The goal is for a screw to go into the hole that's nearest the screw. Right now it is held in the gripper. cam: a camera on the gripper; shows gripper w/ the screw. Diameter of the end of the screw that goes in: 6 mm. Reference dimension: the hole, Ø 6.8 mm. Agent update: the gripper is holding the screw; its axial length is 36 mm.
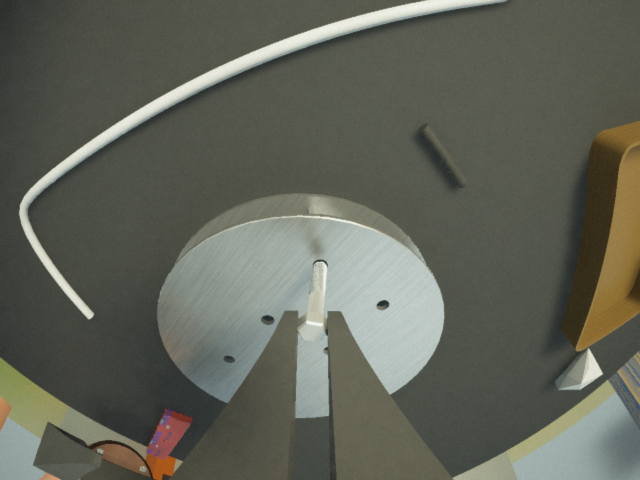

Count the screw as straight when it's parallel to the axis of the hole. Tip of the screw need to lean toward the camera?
No
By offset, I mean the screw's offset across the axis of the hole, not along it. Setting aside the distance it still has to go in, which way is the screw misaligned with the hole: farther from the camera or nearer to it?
Nearer
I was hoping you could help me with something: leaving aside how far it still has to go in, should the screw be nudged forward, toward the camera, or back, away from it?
back
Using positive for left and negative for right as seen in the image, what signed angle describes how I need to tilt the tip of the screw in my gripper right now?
7°
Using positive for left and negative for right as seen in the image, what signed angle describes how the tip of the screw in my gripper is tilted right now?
-7°
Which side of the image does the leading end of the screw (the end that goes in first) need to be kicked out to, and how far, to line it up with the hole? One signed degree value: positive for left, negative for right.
7°
